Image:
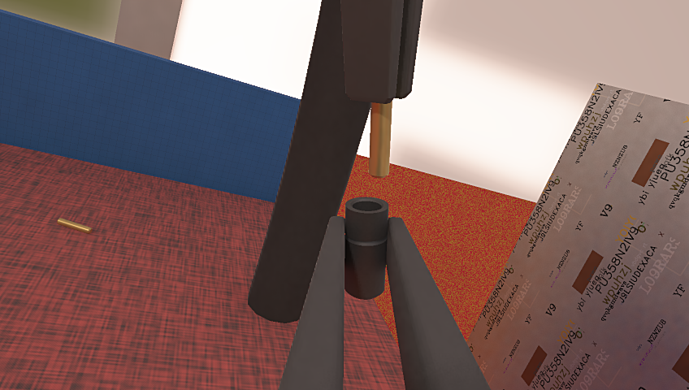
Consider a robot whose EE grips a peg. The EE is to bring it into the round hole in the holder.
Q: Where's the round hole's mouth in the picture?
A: (367, 204)
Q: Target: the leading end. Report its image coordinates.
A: (378, 175)
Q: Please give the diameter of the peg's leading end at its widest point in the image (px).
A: 14 px
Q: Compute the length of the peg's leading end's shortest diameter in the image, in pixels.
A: 4 px
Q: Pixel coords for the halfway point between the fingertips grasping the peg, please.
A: (378, 98)
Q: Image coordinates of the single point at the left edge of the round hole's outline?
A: (352, 204)
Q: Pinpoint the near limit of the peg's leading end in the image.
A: (378, 178)
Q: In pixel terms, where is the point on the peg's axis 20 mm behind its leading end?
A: (381, 111)
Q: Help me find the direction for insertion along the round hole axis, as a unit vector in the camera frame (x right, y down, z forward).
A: [-0.01, 0.93, 0.36]
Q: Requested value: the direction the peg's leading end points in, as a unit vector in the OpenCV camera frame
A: [-0.01, 0.93, 0.36]
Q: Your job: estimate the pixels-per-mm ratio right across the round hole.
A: 3.7
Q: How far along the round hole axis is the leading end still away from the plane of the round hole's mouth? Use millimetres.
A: 2 mm
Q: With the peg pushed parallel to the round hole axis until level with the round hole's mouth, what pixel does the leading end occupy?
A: (378, 182)
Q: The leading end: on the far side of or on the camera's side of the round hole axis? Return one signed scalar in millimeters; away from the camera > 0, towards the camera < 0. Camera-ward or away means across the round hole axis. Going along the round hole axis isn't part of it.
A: +19
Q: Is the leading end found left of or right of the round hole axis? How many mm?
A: Right, 3 mm
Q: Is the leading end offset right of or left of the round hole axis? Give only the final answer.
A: Right
